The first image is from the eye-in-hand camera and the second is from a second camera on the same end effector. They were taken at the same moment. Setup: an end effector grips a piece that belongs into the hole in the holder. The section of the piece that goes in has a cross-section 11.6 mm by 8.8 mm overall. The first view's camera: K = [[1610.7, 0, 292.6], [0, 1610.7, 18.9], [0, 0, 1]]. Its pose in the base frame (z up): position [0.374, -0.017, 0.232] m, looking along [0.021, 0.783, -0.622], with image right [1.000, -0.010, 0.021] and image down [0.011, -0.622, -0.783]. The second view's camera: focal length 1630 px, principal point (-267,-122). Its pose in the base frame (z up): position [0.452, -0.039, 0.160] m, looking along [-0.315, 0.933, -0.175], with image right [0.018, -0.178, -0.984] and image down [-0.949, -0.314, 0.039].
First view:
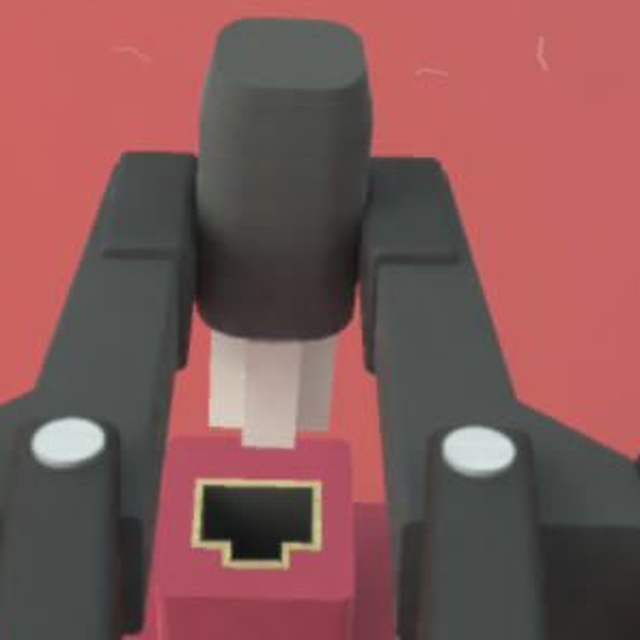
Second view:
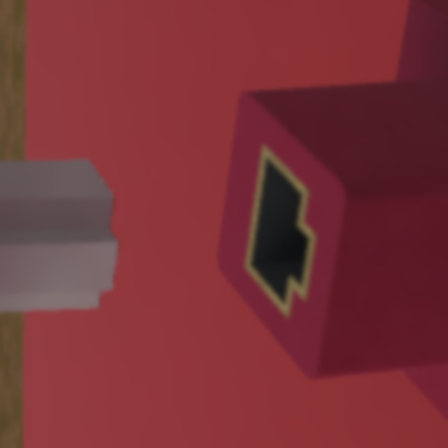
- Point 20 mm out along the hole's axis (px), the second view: (73,247)
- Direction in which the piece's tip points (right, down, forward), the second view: [0.99, 0.00, 0.15]
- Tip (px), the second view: (96,232)
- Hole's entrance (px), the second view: (276,230)
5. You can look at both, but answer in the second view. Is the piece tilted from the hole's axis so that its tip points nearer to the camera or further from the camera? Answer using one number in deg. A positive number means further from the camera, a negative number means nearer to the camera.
-1
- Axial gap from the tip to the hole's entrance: 17.7 mm
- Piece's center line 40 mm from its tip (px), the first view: (287,89)
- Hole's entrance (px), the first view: (257,514)
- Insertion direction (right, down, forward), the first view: [-0.02, 0.78, 0.62]
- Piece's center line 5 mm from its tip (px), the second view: (43,234)
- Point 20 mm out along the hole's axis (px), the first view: (258,393)
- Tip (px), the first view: (268,404)
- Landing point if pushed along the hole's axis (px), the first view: (266,510)
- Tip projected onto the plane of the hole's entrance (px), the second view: (274,218)
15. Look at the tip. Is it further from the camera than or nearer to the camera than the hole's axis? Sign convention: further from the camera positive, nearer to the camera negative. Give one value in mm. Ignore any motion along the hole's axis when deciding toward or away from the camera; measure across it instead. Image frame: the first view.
+0.5
